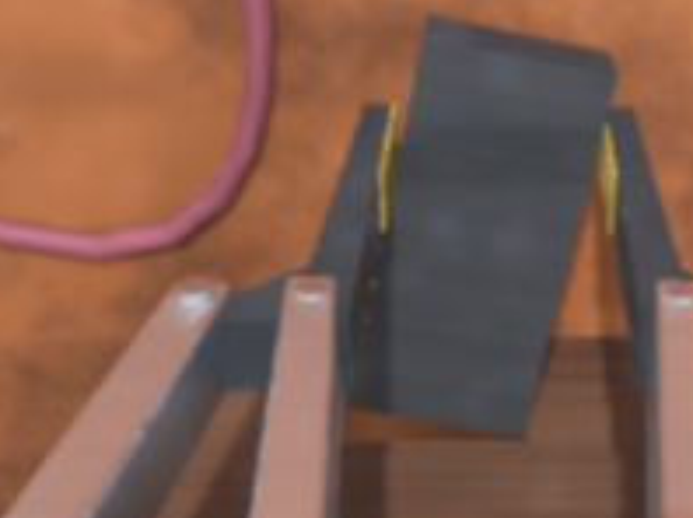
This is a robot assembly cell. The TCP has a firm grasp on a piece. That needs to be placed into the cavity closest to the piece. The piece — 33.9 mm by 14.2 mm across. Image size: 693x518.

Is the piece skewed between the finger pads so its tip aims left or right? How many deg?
left, 11°
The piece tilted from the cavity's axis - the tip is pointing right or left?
left
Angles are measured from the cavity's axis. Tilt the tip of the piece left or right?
Right
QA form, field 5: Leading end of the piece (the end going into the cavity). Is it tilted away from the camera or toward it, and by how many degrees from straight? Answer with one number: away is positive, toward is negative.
-5°
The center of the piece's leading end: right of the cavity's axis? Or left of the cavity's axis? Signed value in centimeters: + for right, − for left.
+0.25
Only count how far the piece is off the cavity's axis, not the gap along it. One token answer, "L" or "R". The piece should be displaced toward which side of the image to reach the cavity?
L
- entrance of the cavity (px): (425, 406)
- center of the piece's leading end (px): (437, 402)
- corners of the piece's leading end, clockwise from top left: (355, 367), (521, 396), (522, 437), (347, 407)
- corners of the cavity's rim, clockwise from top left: (330, 373), (525, 375), (526, 441), (315, 440)
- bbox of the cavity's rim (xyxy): [315, 373, 526, 441]
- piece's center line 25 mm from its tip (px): (463, 291)
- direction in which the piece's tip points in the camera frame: [-0.23, 0.91, 0.35]
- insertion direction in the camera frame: [-0.03, 0.89, 0.45]
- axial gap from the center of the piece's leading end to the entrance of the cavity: 0.42 cm
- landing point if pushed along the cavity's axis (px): (437, 418)
